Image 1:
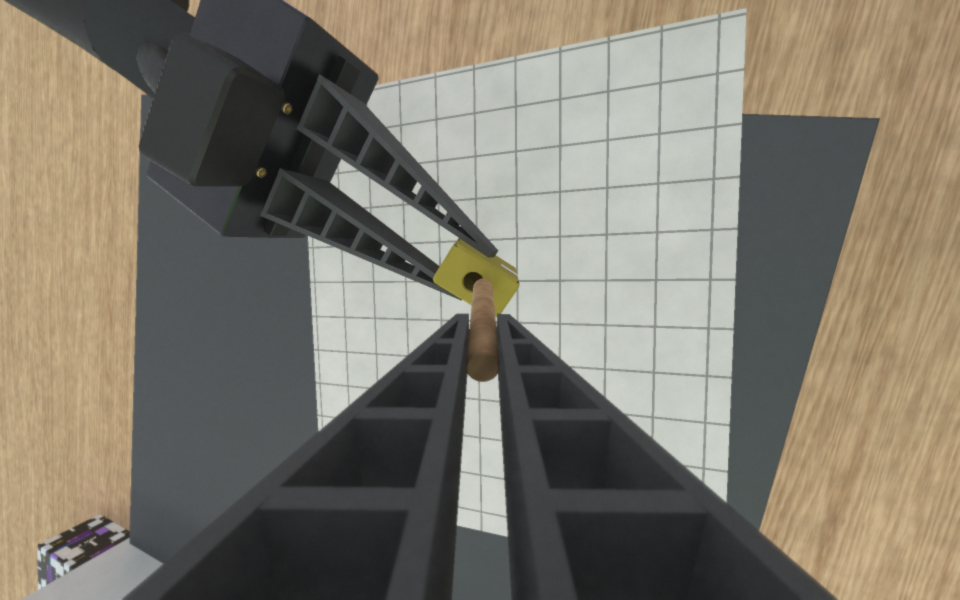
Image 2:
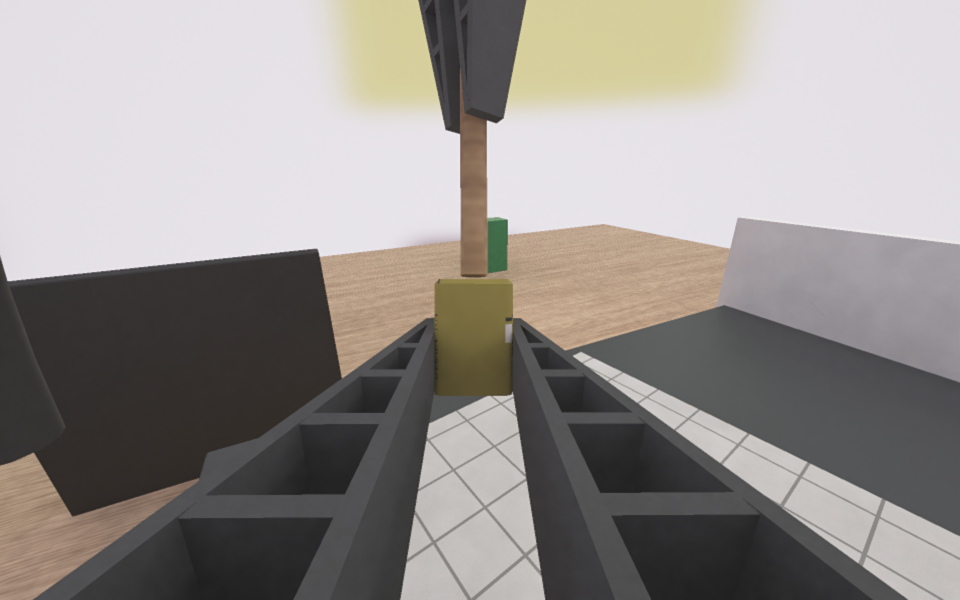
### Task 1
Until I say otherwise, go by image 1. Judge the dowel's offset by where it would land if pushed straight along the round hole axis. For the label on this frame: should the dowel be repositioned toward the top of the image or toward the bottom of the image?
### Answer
Top
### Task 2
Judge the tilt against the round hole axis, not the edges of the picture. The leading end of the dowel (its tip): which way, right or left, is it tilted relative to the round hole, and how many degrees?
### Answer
Left, 2°
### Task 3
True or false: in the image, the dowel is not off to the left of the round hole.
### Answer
True
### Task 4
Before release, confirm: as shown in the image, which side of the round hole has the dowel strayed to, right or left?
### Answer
Right
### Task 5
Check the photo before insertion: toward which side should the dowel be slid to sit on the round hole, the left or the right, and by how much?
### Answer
The left, 4.6 mm
